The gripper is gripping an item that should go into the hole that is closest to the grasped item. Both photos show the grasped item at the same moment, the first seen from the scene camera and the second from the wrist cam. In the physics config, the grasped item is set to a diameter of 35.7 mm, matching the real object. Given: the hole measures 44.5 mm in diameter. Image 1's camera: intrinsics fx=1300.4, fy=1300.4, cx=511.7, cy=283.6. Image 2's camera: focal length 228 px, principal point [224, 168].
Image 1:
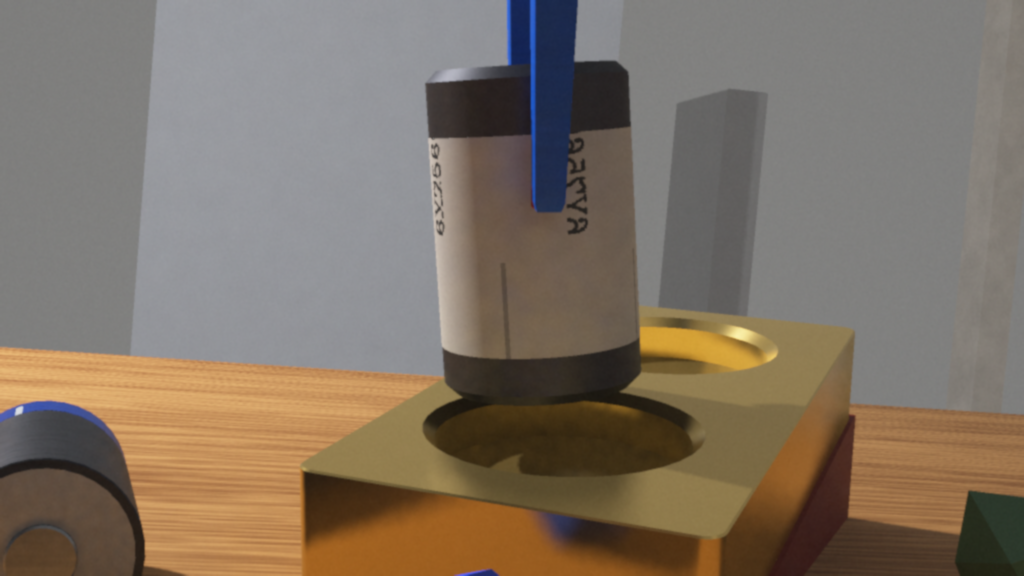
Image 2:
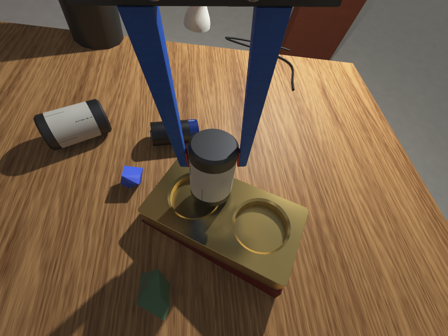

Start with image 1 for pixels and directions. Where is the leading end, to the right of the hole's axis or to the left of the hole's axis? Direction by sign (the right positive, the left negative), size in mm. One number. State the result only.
-3.7

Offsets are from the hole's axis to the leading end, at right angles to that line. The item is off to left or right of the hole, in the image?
Left
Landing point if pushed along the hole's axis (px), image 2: [210, 192]
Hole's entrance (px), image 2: [194, 194]

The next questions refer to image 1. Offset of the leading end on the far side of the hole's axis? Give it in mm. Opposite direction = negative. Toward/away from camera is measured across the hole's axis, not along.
+13.9

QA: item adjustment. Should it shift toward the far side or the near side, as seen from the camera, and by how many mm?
Near side, 13.9 mm

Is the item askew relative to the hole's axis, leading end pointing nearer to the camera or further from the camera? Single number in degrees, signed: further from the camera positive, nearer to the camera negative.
-4

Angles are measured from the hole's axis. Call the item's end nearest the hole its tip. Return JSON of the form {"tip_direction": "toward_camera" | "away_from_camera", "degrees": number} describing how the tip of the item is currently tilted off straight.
{"tip_direction": "toward_camera", "degrees": 4}
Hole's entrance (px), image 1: [563, 427]
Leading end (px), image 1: [543, 384]
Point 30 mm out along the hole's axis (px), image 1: [567, 255]
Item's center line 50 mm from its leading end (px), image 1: [528, 107]
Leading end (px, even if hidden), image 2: [210, 190]

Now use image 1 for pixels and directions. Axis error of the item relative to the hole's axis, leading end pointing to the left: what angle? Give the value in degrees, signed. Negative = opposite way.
-4
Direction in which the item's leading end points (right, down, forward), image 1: [0.06, 0.99, 0.14]
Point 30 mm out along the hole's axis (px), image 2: [191, 175]
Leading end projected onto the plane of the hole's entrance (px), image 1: [542, 402]

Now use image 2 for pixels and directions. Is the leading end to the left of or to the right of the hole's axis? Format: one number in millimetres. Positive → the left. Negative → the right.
-14.4

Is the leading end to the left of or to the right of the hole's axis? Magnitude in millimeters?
Right, 14.4 mm

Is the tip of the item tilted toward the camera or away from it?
toward

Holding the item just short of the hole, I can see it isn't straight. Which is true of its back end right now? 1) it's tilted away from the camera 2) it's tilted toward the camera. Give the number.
1
